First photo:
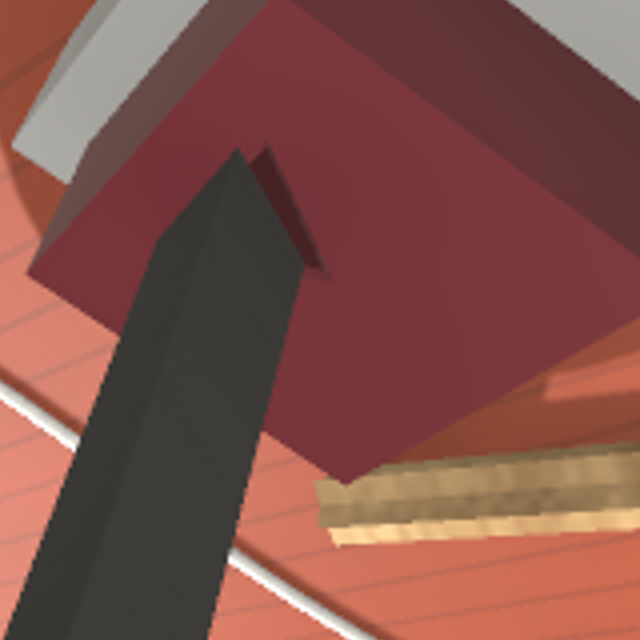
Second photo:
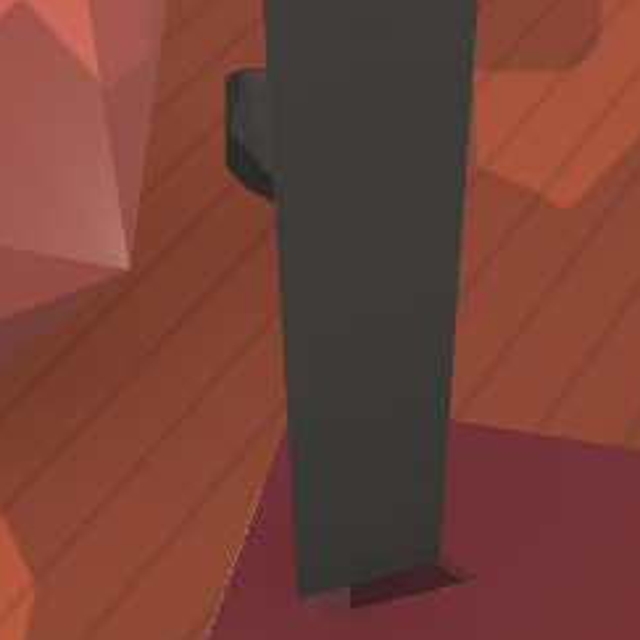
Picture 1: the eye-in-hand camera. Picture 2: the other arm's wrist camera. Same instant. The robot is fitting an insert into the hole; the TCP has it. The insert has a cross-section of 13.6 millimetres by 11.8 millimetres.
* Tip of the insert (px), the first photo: x=232, y=218
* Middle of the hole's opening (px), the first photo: x=251, y=225
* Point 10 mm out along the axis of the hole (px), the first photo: x=228, y=299
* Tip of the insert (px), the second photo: x=354, y=548
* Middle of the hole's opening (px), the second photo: x=375, y=562
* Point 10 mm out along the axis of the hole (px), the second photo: x=376, y=487
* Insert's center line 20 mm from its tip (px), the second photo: x=353, y=384
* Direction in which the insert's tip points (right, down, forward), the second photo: [0.02, 0.59, 0.81]
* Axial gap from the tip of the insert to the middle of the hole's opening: 1.1 mm
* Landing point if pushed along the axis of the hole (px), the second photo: x=354, y=556
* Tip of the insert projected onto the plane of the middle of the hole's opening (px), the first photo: x=235, y=210
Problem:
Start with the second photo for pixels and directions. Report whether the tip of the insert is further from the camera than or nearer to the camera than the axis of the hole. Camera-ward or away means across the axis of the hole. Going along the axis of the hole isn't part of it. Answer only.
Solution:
Further
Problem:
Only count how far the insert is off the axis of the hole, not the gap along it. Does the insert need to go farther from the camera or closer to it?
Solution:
Closer to the camera, by 0.7 mm.
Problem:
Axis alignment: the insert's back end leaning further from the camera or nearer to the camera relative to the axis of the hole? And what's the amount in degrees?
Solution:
0.0°
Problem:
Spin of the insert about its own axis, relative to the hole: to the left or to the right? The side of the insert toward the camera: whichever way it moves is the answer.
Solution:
Right
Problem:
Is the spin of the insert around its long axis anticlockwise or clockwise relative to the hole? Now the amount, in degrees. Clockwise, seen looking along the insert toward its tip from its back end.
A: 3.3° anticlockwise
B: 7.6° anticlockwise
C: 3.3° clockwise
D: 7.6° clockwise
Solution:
A
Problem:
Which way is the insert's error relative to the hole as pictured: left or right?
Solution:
Left
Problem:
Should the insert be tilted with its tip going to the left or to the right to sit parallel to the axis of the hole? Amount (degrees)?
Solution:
0.0°
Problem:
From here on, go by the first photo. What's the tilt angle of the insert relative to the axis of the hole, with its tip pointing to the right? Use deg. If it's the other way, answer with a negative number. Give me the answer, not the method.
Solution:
0.0
